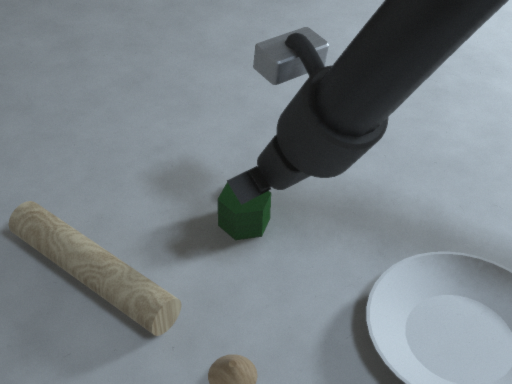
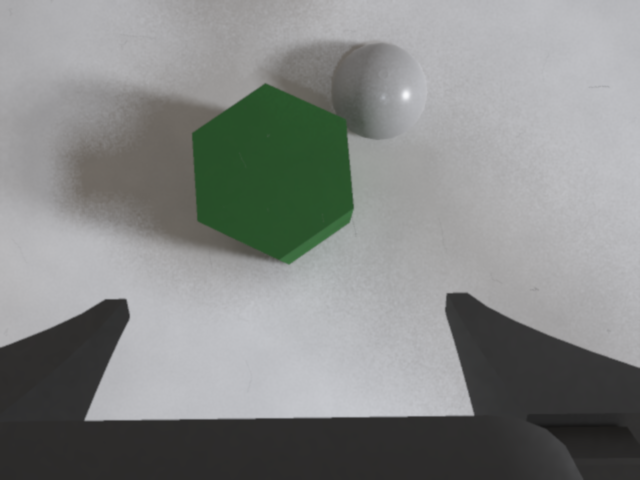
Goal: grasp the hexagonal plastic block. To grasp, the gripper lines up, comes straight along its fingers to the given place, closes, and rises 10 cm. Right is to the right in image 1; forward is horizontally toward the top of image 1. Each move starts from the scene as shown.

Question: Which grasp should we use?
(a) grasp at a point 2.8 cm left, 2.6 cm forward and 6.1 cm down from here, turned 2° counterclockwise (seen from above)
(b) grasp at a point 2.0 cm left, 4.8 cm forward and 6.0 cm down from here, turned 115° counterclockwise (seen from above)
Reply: (a)

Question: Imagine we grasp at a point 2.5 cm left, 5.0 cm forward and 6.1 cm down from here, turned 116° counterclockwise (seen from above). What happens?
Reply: A finger catches its edge, and pushes it aside.

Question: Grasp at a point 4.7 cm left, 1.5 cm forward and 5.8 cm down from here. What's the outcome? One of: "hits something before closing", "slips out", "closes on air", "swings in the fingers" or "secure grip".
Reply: hits something before closing

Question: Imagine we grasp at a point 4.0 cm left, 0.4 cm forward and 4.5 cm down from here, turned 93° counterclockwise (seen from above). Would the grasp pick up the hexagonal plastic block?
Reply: No

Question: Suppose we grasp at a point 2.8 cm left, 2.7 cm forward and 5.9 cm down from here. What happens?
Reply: It's held firmly, and lifts cleanly.

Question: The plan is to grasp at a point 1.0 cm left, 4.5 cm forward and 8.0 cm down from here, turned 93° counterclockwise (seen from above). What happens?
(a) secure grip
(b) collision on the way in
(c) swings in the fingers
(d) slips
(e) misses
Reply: b
